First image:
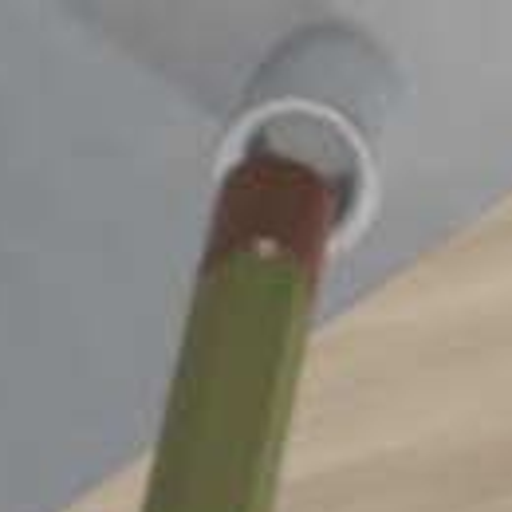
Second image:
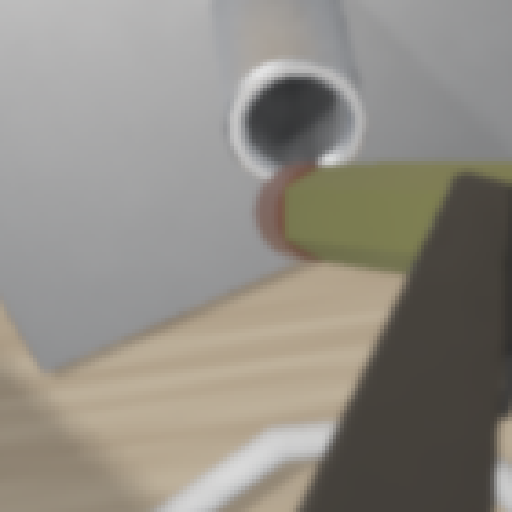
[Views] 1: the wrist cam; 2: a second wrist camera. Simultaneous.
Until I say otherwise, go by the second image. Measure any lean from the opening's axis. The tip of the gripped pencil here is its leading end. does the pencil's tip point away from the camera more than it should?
yes
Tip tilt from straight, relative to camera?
24° away from the camera.
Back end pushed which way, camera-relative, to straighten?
Away from the camera.
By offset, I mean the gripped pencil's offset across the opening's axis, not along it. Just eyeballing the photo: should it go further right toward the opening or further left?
It should go further right.
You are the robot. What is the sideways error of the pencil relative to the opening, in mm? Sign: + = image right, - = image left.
-1 mm
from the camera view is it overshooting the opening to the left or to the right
to the left
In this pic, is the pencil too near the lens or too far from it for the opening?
Too far
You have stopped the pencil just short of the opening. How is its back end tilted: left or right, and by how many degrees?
Right, 12°
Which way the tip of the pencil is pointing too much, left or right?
It points too much to the left.
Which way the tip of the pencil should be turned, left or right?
It should be turned to the right.
